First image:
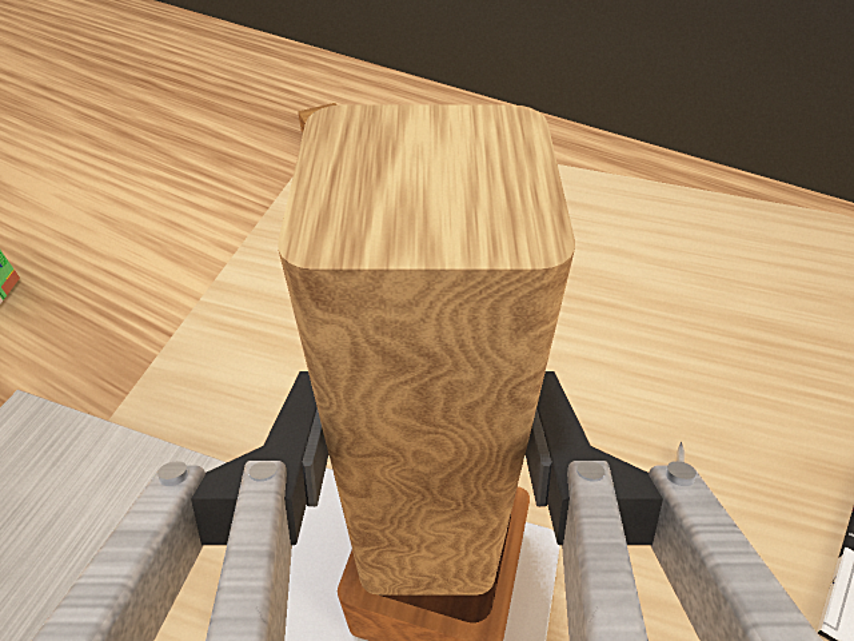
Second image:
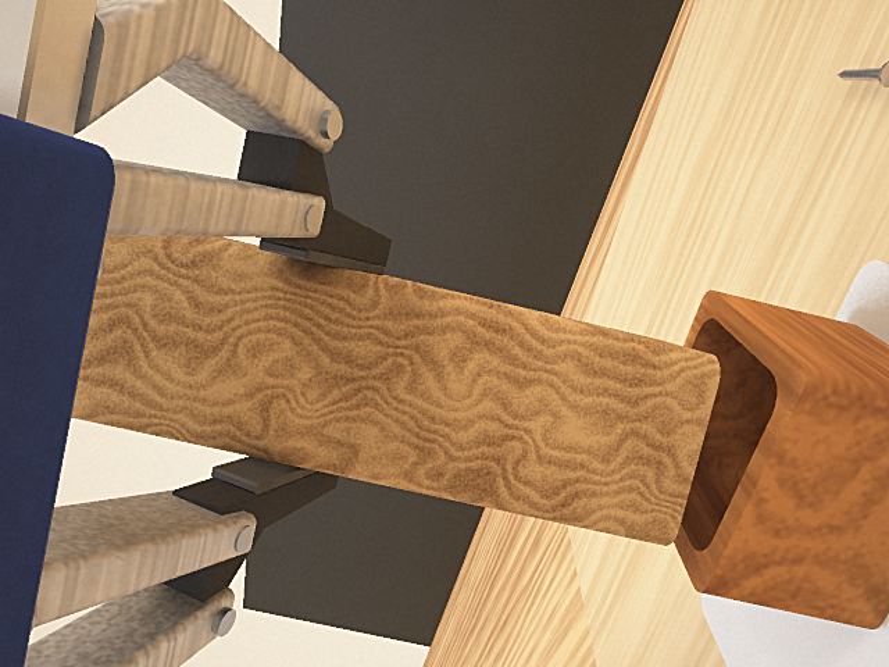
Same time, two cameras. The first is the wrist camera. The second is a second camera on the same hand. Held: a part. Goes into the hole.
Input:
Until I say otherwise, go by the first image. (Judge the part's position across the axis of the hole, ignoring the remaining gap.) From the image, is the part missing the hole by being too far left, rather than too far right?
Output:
Yes
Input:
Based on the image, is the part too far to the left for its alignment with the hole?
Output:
Yes
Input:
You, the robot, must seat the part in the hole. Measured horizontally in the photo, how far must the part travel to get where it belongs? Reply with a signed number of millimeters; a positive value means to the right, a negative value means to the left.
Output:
+3.6 mm
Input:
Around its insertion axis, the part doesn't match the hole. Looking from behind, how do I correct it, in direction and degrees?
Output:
Clockwise by 16.1°
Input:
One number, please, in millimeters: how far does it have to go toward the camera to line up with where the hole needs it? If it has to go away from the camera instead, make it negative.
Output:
+0.9 mm
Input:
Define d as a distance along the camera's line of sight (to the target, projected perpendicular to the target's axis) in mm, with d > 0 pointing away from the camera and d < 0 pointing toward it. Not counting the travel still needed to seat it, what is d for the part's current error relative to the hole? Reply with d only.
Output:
0.9
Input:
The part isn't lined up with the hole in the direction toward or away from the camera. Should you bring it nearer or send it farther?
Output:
Nearer
